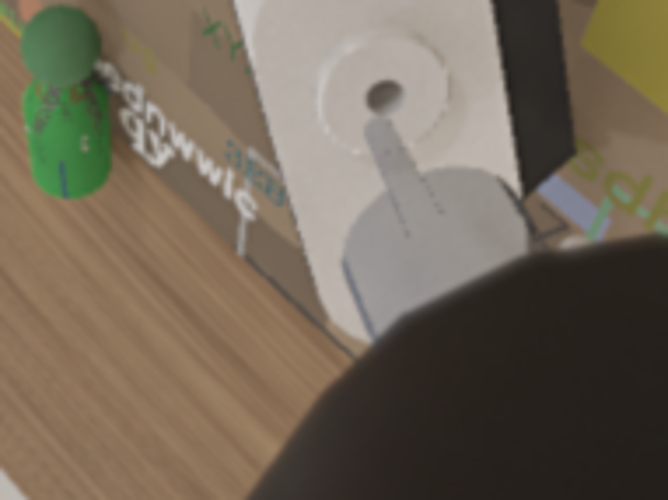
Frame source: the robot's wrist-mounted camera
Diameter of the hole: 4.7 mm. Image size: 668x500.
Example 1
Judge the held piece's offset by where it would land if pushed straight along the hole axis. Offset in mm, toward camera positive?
3 mm

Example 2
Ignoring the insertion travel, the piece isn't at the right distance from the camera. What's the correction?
Move it farther from the camera.

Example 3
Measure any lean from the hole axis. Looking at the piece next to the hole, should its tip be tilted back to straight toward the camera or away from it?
Its tip should be tilted back away from the camera.

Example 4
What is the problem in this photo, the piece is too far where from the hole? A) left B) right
A
